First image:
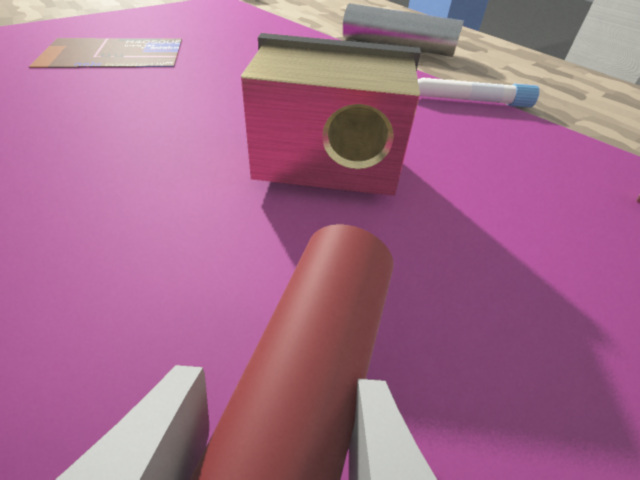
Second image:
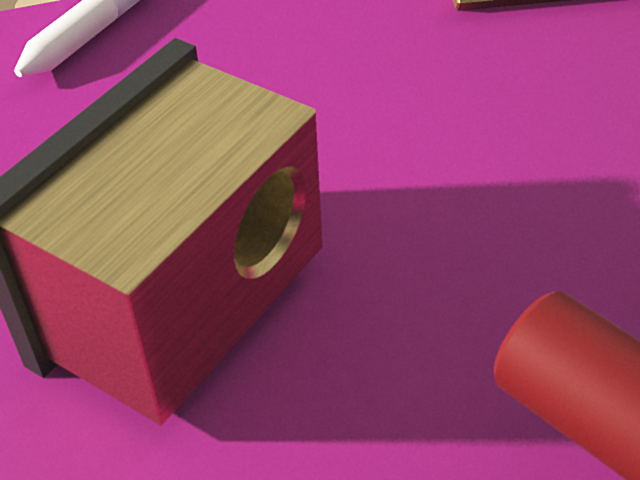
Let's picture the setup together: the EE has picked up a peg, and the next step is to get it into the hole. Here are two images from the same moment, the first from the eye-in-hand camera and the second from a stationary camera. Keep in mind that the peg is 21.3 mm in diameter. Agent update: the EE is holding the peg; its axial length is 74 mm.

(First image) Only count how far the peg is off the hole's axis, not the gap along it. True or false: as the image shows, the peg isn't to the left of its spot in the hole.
True
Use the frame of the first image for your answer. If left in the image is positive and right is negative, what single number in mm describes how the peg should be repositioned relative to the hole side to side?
+1.0 mm
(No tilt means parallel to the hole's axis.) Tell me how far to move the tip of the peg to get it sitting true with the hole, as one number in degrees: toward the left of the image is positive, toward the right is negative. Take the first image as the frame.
12°
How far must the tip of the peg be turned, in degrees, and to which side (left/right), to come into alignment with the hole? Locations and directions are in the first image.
12 degrees, left
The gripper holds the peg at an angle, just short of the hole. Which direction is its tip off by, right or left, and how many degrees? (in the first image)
Right, 12 degrees
